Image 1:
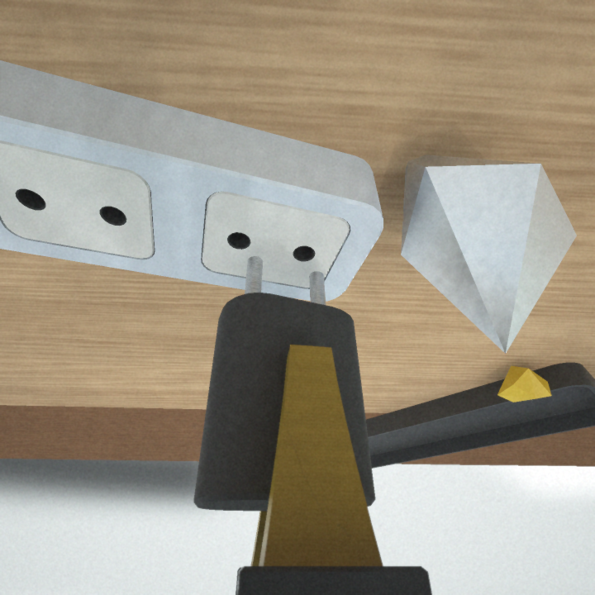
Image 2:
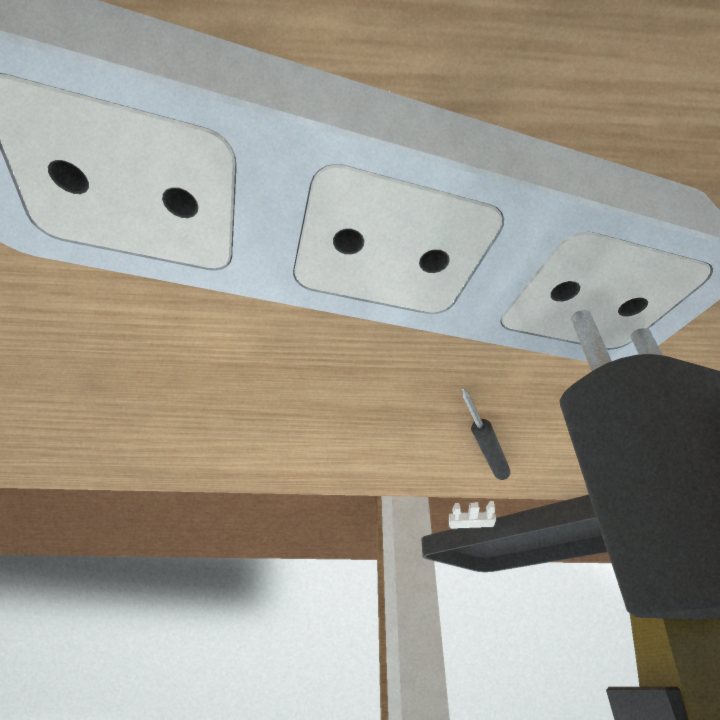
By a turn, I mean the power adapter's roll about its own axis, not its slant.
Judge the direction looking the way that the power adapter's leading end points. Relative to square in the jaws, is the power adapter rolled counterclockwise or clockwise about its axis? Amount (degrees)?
clockwise, 13 degrees
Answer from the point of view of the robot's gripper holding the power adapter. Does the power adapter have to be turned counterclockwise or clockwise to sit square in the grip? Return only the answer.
counterclockwise
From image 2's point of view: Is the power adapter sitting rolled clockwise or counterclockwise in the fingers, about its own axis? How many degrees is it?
clockwise, 13 degrees
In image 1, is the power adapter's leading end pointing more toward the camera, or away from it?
away
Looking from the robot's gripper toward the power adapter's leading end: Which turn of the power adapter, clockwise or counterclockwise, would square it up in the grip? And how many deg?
counterclockwise, 13 degrees
